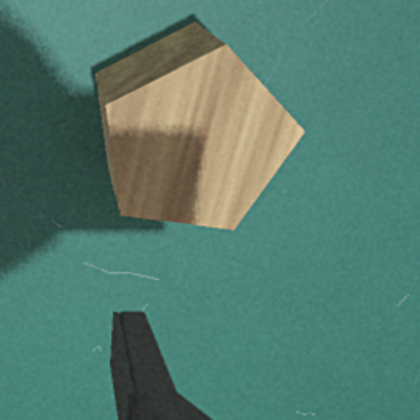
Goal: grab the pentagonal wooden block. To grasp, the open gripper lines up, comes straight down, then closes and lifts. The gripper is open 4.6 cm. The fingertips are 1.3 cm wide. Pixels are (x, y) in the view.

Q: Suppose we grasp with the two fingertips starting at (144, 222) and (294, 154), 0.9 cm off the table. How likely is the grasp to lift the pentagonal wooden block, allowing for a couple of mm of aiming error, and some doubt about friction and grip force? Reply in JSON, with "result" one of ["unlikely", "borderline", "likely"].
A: {"result": "unlikely"}
